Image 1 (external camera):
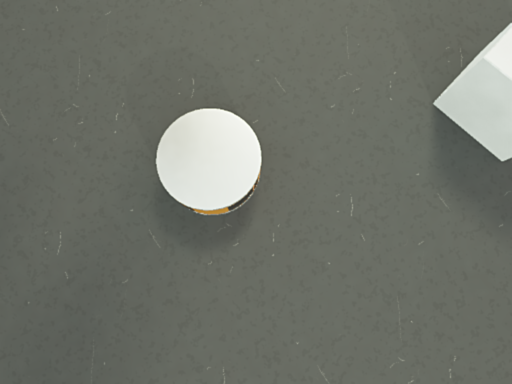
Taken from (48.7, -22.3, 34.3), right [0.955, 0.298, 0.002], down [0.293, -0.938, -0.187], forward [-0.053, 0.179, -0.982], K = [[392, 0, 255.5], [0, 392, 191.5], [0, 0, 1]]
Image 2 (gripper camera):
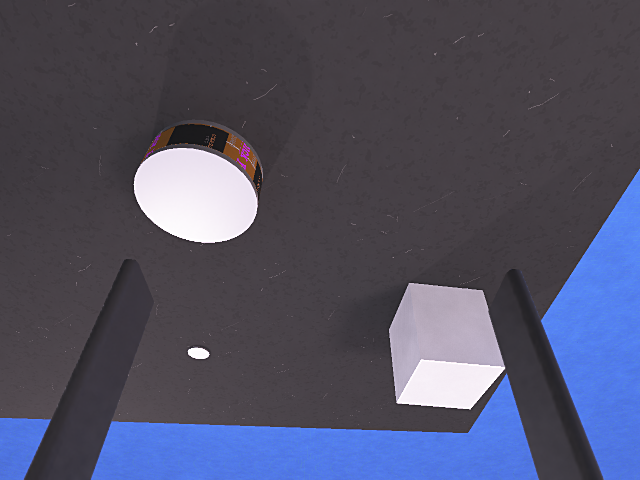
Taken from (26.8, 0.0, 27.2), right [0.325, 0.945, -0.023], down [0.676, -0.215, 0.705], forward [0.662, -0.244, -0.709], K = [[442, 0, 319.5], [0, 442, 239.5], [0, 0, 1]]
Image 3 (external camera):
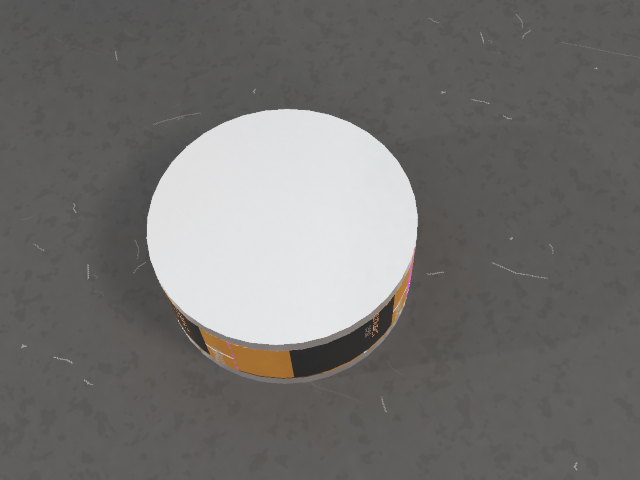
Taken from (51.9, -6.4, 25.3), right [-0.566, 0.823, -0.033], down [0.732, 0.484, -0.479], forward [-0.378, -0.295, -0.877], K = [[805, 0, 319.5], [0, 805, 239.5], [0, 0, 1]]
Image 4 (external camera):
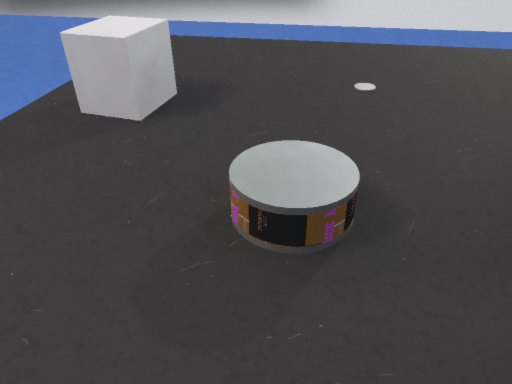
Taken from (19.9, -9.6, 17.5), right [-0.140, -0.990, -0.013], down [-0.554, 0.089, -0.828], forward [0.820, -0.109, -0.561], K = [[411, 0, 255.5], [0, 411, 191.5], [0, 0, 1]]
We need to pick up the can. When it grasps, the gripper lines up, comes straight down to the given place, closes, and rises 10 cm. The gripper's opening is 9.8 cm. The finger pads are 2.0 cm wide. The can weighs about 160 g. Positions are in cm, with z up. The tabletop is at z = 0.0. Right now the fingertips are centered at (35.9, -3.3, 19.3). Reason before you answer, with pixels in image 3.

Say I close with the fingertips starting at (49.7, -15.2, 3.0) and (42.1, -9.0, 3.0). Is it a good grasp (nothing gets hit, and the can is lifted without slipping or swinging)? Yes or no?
Open fingertips: (134, 404) and (457, 312)
Their height above the table: 3.0 cm
Way in: clear.
The fingers overlap it by 0.5 cm from their tips.
They meet a corner or a slope.
That's too steep for friction to hold.
Answer: No
